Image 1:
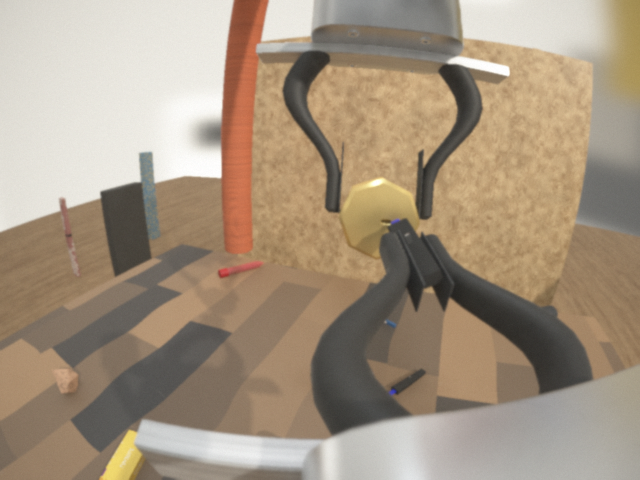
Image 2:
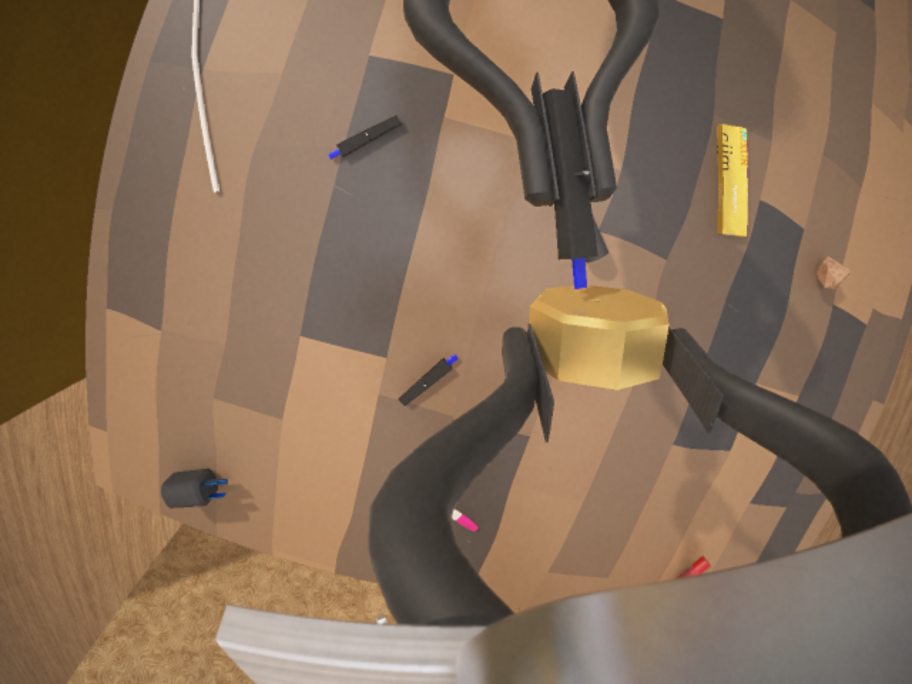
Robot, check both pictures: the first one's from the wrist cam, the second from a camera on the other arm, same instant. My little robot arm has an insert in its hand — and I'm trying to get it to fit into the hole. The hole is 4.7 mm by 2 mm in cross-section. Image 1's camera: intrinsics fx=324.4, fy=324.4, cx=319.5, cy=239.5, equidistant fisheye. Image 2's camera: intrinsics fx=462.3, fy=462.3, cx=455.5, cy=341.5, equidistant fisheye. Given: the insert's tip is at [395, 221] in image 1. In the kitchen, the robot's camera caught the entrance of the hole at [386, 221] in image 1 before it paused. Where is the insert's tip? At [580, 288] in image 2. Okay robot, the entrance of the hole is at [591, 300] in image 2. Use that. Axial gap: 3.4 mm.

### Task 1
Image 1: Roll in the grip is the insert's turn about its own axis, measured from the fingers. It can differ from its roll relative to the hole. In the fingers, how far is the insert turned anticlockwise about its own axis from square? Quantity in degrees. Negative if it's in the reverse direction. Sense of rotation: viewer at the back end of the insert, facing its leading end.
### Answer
29
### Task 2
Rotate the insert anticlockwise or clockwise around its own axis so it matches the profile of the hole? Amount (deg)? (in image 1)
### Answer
29° clockwise
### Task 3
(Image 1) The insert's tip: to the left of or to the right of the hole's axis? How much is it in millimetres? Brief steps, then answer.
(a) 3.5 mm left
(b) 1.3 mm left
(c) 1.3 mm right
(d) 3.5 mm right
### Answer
Leading end at [395, 221], hole at [386, 221]
Gap along the axis ≈ 3.4 mm
Pushed straight in, it lands at [394, 220]
Its miss has a component of 7.8 px to the right
Scale that way ≈ 2.2 px/mm
Offset = 7.8 / 2.2 = 3.5 mm
=> d
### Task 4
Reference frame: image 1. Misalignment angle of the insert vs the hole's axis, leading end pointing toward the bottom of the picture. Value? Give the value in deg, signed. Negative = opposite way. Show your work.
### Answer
Leading end at [395, 221]
50 mm back along its center line: [431, 278]
If it were straight, that would be at [417, 253]
The difference has a component of 26.0 px toward the bottom of the picture
At about 3.21 px/mm, that's 26.0 / 3.21 = 8.1 mm
Its back end leans asin(8.1 / 50) = 9° that way, so its leading end points toward the top of the picture
=> -9
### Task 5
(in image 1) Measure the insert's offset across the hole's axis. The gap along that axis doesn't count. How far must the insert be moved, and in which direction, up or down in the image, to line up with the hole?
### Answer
0.8 mm down
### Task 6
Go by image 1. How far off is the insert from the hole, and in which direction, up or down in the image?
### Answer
0.8 mm up
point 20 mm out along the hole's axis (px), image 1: [391, 231]
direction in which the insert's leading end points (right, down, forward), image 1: [-0.02, -0.40, 0.92]
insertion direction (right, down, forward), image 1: [0.09, -0.24, 0.97]
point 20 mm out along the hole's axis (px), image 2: [597, 222]
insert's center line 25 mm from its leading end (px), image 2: [570, 188]
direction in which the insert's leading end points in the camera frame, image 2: [0.12, 0.97, 0.21]
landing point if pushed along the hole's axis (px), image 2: [579, 301]
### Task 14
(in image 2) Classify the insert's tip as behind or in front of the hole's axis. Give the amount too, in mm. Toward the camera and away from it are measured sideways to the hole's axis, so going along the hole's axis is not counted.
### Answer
2.0 mm in front
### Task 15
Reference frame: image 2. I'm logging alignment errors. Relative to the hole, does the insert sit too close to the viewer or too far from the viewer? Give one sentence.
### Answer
It sits too close to the viewer.
